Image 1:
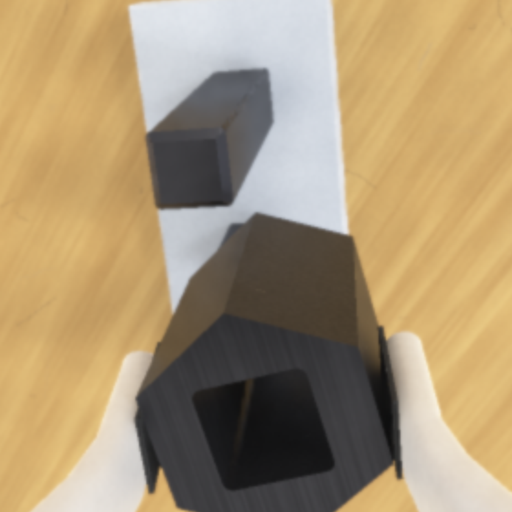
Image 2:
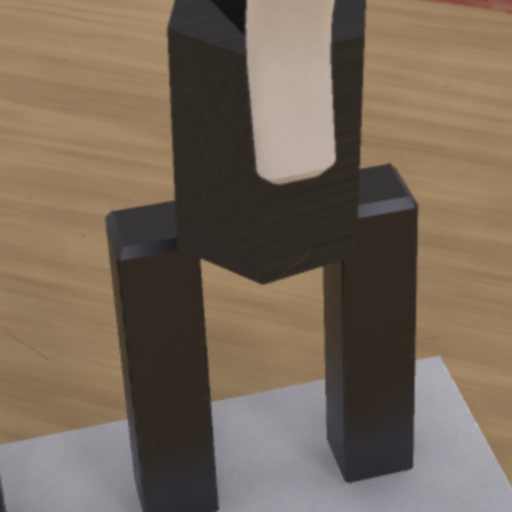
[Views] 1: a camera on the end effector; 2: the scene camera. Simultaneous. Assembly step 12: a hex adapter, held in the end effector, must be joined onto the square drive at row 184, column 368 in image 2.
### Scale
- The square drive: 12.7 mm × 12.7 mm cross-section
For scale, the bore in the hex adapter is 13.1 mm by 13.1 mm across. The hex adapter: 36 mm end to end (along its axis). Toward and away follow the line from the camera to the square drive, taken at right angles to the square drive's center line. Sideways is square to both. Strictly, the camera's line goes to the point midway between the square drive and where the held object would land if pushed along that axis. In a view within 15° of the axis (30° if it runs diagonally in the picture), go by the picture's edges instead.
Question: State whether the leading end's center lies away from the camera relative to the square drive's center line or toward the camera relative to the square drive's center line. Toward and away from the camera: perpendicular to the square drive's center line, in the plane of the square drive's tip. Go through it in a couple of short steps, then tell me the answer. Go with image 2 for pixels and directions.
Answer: Image 2: leading end at (270, 222), square drive at (368, 184)
Image 1: leading end at (284, 300), square drive at (187, 172)
Let g be the gap along the axis, d the offset away from image 2's camera, and s the offset to the right in image 2
s ≈ -15.0 mm
In image 2 it looks -5.5 mm out along the axis: 0.84 g + 0.55 d + 0.02 s = -5.5
In image 1 it looks 23.2 mm across the axis (right is positive): -0.89 d - 0.45 s = 23.2
Solving: g = 5.9 mm, d = -18.5 mm
Final answer: Toward
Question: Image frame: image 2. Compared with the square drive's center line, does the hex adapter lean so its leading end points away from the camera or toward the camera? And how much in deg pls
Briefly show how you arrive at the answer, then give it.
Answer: If it were straight, the hex adapter would be seen about 55° from end-on
It's seen about 53° from end-on
Its tail end leans 55 - 53 = 2° toward the camera, so its leading end points away from the camera
Final answer: Away, 2°
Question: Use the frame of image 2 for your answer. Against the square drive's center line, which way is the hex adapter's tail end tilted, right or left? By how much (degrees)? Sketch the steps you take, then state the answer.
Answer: Leading end at (270, 222)
10 mm back along its center line: (270, 165)
If it were straight, that would be at (267, 164)
The difference has a component of 2.5 px right
At about 7.06 px/mm, that's 2.5 / 7.06 = 0.4 mm
Its tail end leans asin(0.4 / 10) = 2° that way, so its leading end points left
Final answer: Right, 2°
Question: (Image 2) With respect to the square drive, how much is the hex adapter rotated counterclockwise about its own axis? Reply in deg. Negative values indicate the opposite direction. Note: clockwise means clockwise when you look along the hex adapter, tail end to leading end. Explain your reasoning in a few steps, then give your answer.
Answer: Across its leading end, its midline runs from (182, 248) to (353, 198)
Matched to the square drive, that would run from (177, 237) to (360, 208)
So it's rolled about 12° counterclockwise
Final answer: 12
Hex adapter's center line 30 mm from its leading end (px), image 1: (267, 404)
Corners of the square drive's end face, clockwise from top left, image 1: (149, 140), (217, 136), (225, 202), (159, 206)
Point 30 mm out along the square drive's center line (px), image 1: (134, 243)
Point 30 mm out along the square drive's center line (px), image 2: (368, 14)
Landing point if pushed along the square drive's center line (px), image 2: (271, 255)
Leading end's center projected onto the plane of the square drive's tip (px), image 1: (288, 284)
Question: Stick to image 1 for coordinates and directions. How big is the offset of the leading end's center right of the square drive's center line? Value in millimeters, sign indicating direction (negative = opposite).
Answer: 21.3
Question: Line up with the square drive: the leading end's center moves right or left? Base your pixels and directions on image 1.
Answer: Left
